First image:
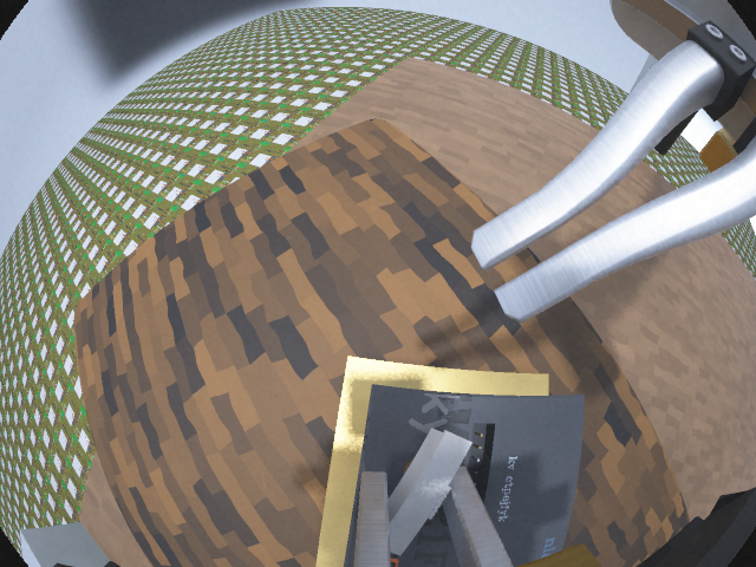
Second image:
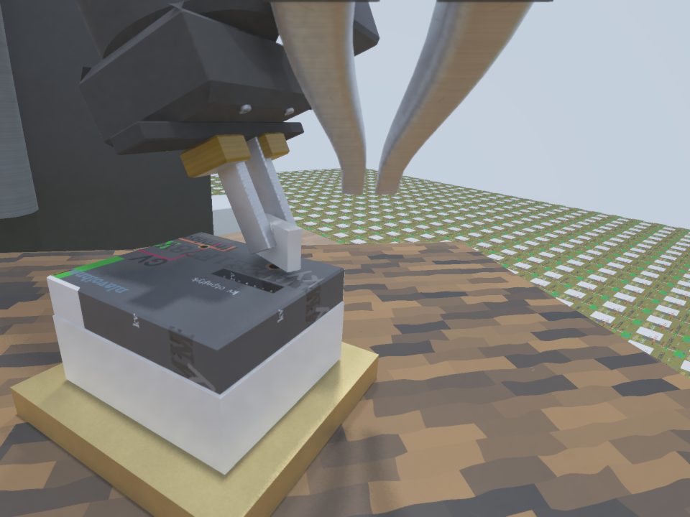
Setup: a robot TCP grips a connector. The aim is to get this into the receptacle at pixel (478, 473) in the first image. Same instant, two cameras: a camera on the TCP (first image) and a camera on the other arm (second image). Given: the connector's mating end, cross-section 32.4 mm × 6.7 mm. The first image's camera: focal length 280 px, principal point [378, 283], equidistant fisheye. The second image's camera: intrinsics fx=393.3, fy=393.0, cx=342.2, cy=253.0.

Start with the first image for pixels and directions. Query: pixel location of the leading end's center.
[414, 478]
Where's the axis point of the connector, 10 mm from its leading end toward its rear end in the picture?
[419, 487]
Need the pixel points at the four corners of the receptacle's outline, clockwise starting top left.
[473, 423], [495, 423], [480, 519], [458, 520]
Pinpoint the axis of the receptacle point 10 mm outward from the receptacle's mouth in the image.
[490, 480]
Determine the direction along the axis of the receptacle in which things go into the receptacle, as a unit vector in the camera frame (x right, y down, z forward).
[0.00, 0.41, 0.91]
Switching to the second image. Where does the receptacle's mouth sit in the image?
[246, 280]
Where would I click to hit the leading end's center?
[274, 259]
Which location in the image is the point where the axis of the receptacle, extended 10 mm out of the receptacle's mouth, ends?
[246, 257]
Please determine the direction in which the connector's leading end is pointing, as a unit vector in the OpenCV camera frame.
[-0.05, 0.94, 0.33]
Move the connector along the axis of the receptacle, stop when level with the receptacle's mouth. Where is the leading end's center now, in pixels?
[274, 264]
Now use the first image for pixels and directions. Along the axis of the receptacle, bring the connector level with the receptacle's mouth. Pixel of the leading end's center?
[413, 476]
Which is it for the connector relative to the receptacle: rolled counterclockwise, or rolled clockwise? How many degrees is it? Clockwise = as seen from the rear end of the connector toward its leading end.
21.7° clockwise
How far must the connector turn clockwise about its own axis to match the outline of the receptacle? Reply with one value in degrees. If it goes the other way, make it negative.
-21.7
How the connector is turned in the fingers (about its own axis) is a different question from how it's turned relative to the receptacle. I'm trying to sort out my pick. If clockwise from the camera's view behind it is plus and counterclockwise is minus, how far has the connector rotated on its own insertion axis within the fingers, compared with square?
29.7°
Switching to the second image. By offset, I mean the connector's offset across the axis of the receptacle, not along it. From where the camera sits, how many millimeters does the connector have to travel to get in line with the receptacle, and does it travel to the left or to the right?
11.8 mm, to the left
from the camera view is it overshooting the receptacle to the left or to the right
to the right
